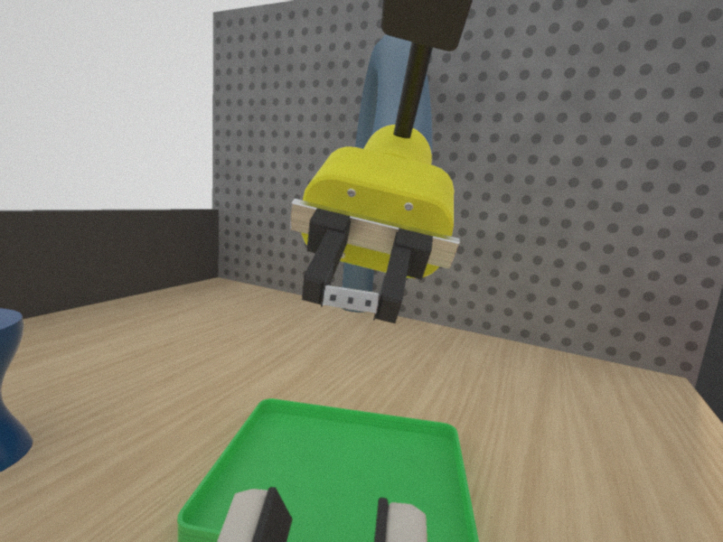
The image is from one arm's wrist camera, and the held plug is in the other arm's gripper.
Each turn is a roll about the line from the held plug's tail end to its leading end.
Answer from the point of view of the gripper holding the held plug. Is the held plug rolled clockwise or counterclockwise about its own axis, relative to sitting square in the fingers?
clockwise

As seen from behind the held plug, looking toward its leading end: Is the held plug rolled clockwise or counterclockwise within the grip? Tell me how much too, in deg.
clockwise, 5°
